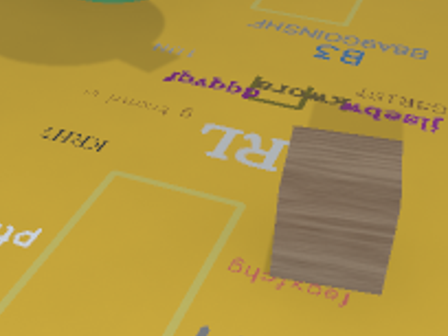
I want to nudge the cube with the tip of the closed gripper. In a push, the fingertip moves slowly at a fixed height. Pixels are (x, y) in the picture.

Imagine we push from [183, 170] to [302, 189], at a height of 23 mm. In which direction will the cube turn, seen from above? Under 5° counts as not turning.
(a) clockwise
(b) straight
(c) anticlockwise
c
